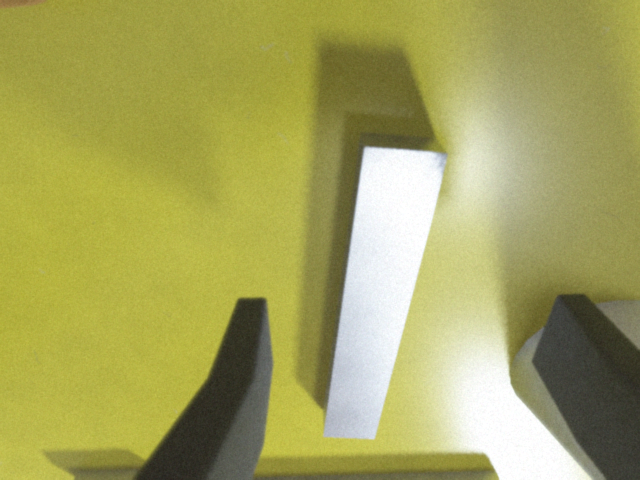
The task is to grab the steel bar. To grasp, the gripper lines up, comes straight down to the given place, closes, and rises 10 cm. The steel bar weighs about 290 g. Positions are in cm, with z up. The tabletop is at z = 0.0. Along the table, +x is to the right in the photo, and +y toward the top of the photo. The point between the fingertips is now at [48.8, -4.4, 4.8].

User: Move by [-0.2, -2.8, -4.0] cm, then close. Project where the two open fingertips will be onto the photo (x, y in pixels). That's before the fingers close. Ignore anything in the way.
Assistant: [281, 308] and [462, 306]

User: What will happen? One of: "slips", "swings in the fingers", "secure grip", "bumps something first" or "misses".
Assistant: secure grip

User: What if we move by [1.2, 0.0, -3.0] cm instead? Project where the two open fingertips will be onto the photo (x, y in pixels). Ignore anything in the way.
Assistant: [320, 260] and [536, 257]

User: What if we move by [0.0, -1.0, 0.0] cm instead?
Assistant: [272, 363] and [532, 360]

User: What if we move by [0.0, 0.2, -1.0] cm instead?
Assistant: [273, 298] and [527, 296]

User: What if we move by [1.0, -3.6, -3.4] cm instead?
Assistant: [314, 337] and [496, 335]
